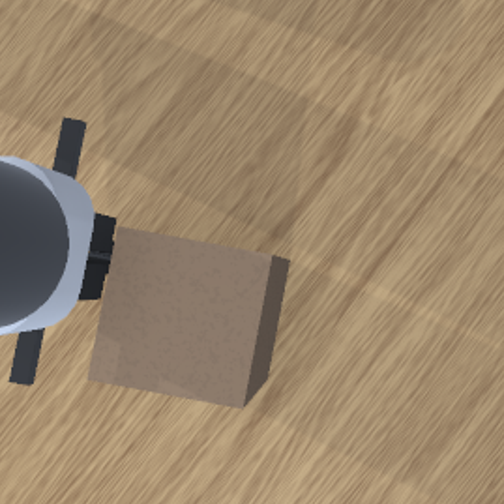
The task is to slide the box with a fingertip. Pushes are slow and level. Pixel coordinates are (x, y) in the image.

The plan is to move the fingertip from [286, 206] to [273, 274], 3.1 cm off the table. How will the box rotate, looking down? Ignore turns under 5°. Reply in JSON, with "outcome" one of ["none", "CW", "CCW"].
{"outcome": "CW"}
